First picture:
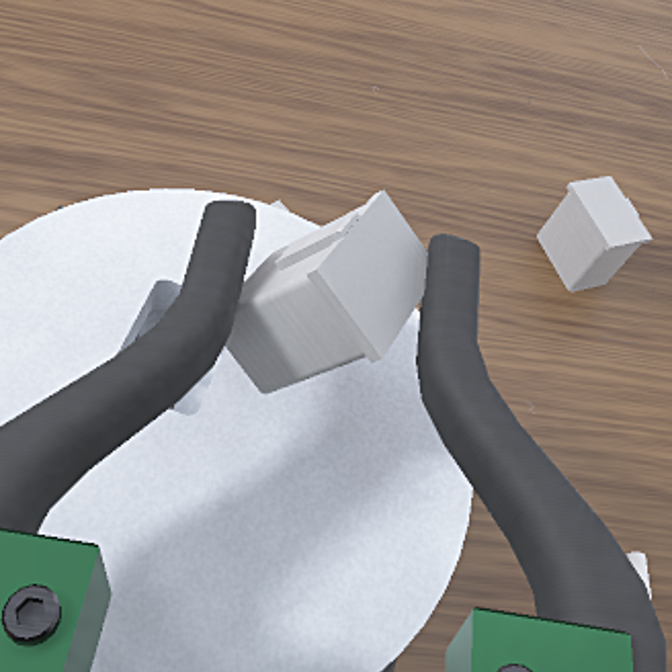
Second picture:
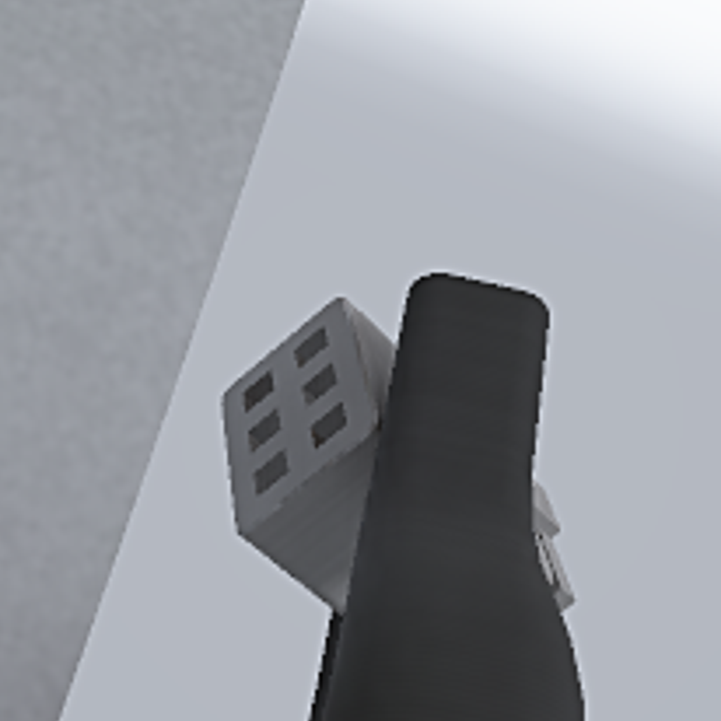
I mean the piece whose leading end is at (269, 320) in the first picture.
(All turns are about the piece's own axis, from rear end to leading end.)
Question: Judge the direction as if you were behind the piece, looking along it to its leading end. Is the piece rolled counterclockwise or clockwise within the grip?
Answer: Clockwise
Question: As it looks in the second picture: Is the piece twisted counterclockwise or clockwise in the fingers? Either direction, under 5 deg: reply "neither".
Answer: Counterclockwise
